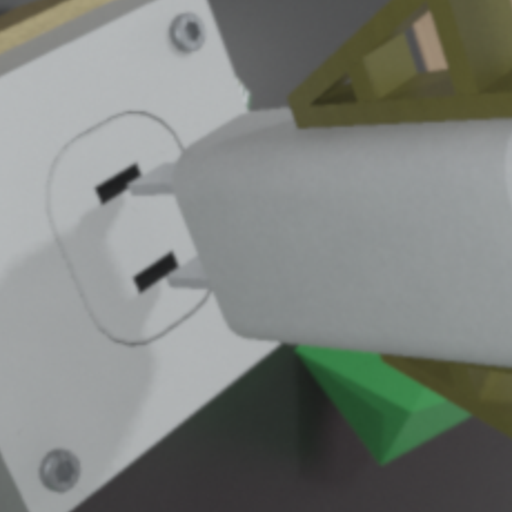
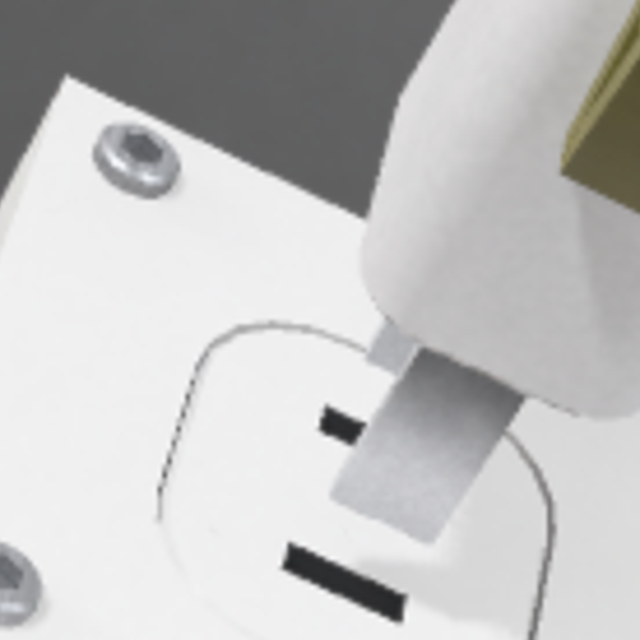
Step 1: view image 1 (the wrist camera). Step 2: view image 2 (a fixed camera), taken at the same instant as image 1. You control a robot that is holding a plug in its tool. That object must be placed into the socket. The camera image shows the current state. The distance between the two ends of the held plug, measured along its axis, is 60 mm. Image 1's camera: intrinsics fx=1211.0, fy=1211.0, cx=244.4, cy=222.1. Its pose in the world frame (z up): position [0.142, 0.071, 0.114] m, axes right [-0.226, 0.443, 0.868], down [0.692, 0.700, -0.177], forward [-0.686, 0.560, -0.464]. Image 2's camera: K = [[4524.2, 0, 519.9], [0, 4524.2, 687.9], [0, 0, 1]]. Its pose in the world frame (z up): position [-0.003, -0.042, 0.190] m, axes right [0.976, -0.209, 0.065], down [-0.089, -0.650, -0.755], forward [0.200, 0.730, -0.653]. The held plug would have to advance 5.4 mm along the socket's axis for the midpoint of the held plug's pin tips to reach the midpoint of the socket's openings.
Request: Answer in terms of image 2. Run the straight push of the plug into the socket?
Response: Yes. It's lined up and straight, so push it straight in.
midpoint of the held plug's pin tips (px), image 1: x=165, y=225
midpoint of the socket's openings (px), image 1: x=138, y=228
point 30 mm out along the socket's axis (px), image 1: x=302, y=229
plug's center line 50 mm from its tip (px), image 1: x=494, y=225
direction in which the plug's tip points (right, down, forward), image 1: [-0.66, 0.00, 0.75]
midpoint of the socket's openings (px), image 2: x=362, y=512
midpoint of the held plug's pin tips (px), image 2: x=396, y=447
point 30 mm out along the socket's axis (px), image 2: x=604, y=127
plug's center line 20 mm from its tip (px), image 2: x=556, y=189
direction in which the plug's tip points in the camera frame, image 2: [-0.44, 0.65, 0.62]
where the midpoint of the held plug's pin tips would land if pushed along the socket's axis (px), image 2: x=355, y=512
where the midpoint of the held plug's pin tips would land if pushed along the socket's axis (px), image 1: x=139, y=225
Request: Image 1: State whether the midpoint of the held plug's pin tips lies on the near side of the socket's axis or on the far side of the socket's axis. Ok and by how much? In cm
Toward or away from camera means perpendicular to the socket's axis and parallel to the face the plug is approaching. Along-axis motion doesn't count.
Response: far side, 0.02 cm
